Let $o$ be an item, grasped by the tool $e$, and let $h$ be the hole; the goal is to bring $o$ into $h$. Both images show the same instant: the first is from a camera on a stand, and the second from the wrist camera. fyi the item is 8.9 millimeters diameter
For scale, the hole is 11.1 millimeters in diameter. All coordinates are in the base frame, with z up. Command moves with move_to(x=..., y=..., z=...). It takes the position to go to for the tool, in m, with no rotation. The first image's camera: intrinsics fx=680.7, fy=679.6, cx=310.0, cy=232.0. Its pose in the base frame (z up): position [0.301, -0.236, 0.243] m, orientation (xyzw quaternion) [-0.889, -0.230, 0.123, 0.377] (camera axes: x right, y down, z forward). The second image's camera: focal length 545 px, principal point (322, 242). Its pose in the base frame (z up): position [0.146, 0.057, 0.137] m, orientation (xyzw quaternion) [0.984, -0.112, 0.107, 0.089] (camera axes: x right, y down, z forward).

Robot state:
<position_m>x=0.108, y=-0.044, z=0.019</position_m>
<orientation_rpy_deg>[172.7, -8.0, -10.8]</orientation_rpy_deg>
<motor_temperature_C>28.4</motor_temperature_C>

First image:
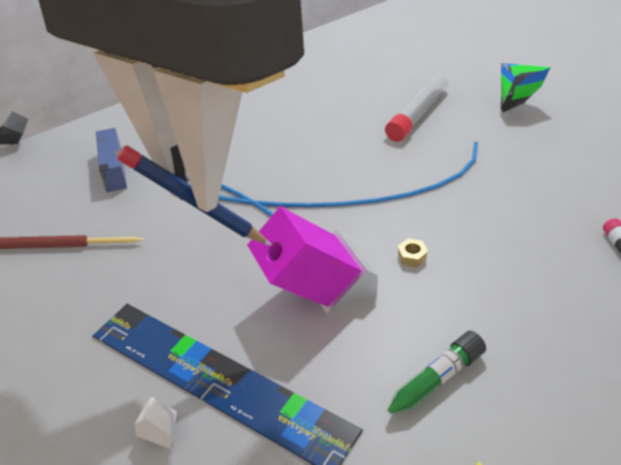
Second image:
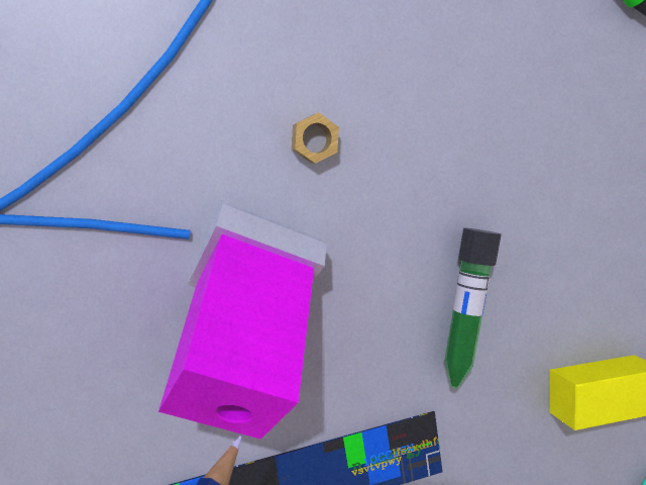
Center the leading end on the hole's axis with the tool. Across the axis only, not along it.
move_to(x=0.104, y=-0.045, z=0.016)
